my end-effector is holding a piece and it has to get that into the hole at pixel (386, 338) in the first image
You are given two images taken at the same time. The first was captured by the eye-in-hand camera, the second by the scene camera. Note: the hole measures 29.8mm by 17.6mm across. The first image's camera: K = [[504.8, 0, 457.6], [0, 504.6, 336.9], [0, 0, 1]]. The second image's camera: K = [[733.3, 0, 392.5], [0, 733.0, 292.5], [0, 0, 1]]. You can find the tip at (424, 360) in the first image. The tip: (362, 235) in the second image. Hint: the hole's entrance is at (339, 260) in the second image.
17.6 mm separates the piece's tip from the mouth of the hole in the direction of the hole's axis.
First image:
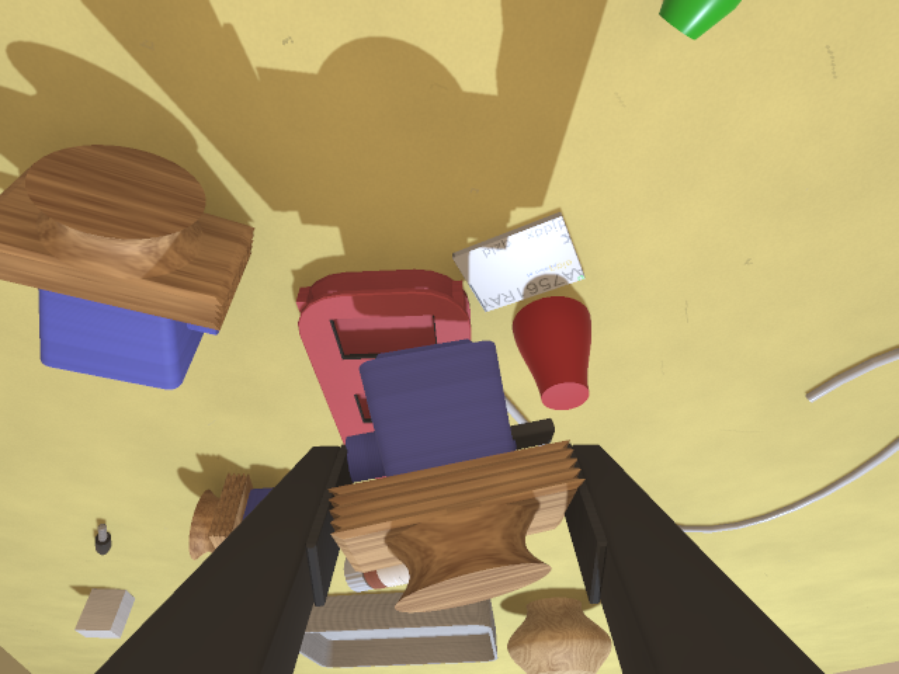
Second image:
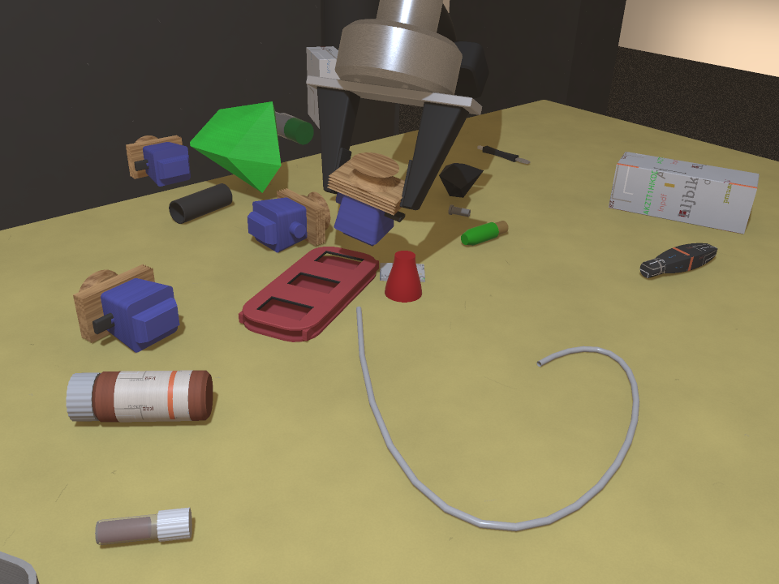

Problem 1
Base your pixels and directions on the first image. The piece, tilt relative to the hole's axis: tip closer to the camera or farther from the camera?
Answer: Closer
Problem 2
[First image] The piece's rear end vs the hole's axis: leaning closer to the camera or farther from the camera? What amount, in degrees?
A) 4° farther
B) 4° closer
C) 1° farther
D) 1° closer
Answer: A
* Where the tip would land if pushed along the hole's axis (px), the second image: (362, 258)
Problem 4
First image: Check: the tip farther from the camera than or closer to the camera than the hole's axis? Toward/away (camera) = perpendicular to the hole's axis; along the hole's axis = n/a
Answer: Closer
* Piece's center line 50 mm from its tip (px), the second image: (373, 174)
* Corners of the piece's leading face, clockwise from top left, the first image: (378, 353), (467, 338), (466, 367), (384, 381)
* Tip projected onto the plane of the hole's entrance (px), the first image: (426, 314)
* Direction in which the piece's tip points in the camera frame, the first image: [-0.21, -0.78, 0.59]
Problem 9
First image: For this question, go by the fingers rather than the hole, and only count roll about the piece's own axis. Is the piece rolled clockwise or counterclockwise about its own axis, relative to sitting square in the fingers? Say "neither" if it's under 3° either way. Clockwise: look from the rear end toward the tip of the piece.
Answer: neither
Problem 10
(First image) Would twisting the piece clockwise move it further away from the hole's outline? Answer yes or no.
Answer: Yes
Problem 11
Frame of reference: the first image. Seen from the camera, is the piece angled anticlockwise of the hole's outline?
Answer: No
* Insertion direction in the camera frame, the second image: [-0.03, 0.87, 0.49]
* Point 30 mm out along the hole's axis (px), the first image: (377, 422)
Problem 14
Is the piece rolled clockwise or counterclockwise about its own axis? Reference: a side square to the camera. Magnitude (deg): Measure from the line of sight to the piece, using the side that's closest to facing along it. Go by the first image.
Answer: Clockwise, 4°
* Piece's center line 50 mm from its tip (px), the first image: (466, 553)
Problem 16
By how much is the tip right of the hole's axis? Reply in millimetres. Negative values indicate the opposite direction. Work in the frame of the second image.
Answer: 16
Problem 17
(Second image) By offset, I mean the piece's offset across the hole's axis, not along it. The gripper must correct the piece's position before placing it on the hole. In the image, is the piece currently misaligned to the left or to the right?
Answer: To the right
